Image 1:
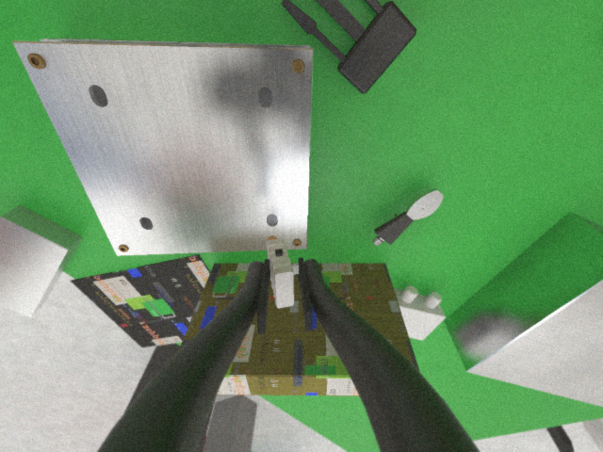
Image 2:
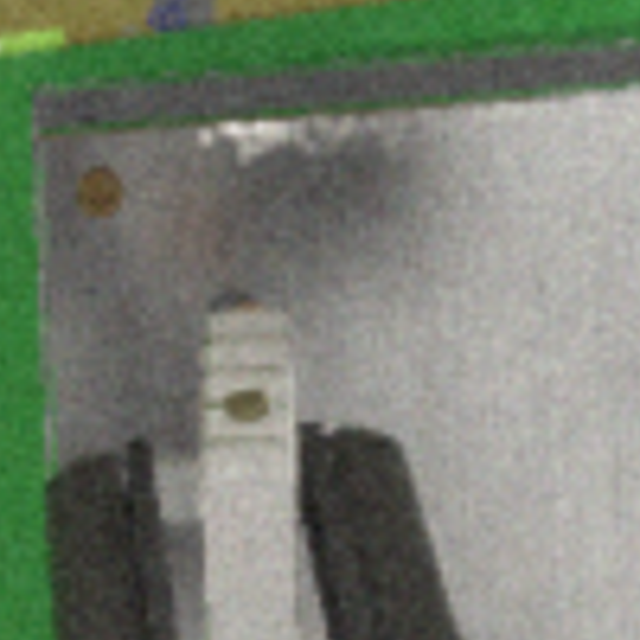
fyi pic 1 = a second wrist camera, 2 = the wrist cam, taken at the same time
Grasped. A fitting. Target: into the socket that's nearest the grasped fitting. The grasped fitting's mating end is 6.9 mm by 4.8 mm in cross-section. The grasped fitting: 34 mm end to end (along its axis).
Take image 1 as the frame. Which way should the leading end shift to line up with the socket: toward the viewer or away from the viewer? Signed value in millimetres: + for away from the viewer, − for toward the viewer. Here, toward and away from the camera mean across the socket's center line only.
-4

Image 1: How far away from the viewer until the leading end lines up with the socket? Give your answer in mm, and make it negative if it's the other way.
-4

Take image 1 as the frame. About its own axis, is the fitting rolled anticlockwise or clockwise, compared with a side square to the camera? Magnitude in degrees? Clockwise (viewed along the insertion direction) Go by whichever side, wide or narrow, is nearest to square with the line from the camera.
clockwise, 8.8°
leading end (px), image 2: [250, 334]
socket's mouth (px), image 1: [272, 220]
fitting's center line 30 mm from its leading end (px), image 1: [283, 283]

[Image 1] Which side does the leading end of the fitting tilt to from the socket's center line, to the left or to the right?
left

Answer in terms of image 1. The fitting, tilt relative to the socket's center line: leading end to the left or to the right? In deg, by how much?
left, 8.9°
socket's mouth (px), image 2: [234, 328]
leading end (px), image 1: [272, 240]
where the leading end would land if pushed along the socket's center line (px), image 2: [232, 285]
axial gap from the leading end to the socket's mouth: 11 mm

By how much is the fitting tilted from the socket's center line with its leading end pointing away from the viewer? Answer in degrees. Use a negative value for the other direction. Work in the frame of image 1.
5.9

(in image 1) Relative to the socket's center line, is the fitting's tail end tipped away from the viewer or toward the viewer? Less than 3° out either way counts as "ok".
toward
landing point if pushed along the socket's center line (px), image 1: [272, 227]
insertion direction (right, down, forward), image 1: [-0.08, -0.57, 0.81]
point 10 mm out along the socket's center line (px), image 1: [271, 232]
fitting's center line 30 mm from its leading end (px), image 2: [251, 549]
